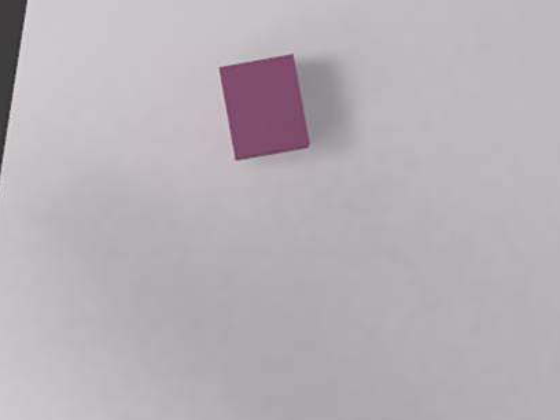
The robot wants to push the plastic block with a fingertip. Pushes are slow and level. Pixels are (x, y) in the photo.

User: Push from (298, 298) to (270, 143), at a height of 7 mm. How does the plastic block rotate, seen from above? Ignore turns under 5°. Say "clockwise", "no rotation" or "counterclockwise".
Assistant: no rotation
